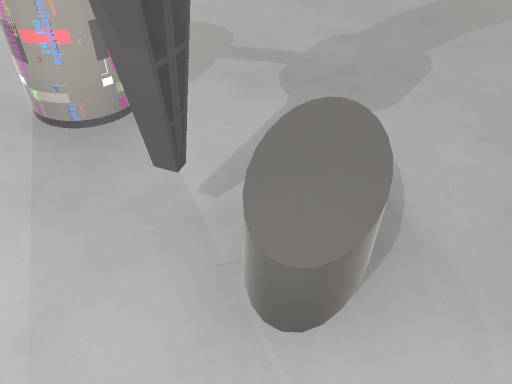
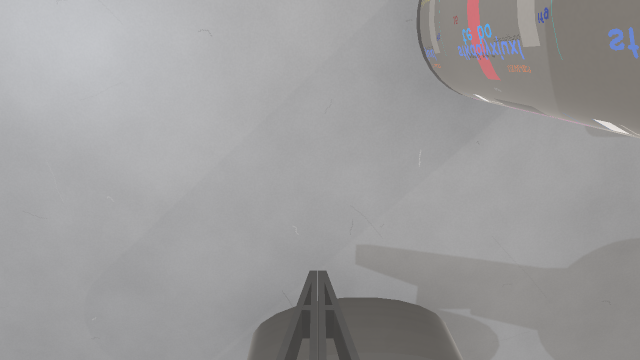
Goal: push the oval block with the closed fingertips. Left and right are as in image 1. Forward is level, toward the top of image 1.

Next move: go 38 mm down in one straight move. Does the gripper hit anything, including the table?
Yes.
